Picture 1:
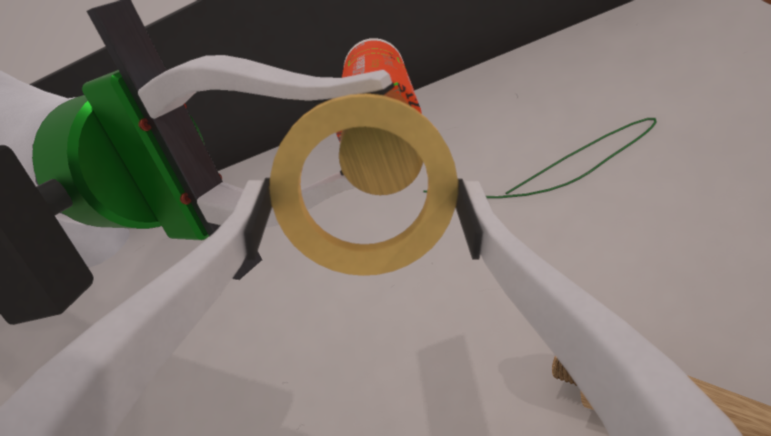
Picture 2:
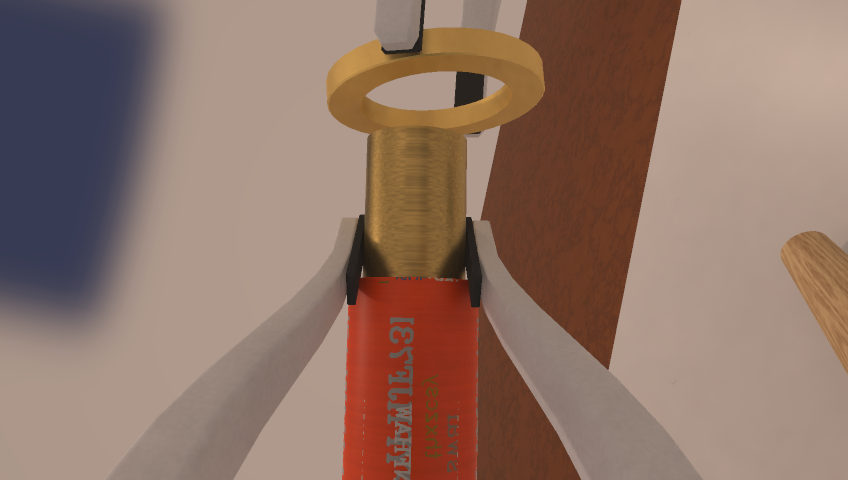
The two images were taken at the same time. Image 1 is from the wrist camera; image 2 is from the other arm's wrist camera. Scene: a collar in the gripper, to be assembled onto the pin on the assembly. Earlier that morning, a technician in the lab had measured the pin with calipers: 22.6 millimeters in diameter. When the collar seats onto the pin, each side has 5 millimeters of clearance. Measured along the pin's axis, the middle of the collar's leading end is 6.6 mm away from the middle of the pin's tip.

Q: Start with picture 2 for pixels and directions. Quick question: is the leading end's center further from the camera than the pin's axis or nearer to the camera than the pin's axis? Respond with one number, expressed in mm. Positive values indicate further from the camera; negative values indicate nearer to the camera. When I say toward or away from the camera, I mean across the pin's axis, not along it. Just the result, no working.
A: -6
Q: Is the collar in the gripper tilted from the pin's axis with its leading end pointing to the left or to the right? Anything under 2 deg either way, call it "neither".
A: right
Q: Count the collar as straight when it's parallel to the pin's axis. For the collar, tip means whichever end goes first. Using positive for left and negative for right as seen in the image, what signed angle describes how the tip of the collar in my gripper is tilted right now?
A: -5.1°
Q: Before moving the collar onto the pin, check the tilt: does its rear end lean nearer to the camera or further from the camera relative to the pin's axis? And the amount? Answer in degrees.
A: further, 1.3 deg
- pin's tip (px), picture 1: [381, 156]
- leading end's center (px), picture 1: [364, 185]
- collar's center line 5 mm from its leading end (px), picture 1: [364, 191]
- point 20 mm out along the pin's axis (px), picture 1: [383, 185]
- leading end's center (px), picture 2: [436, 104]
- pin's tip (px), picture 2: [417, 141]
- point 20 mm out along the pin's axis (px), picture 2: [419, 57]
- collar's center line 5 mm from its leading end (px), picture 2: [434, 82]
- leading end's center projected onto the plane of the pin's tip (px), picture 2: [435, 133]
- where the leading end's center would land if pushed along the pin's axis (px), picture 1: [364, 176]
